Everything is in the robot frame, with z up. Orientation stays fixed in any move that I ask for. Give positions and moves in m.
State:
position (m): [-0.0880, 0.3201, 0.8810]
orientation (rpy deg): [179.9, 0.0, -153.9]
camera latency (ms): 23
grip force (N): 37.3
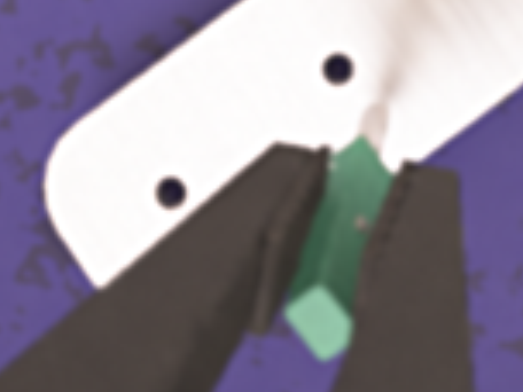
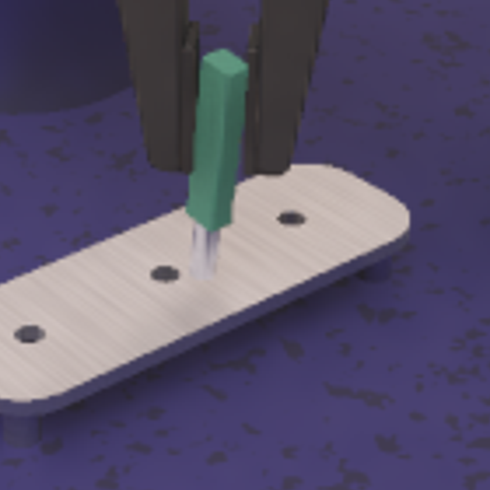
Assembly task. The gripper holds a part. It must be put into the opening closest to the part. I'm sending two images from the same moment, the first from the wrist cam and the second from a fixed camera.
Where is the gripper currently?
[-0.0880, 0.3201, 0.8810]
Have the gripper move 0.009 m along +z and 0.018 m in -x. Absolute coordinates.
[-0.1060, 0.3201, 0.8900]
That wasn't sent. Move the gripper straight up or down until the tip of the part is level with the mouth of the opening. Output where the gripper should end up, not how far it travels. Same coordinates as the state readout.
[-0.0880, 0.3201, 0.8782]
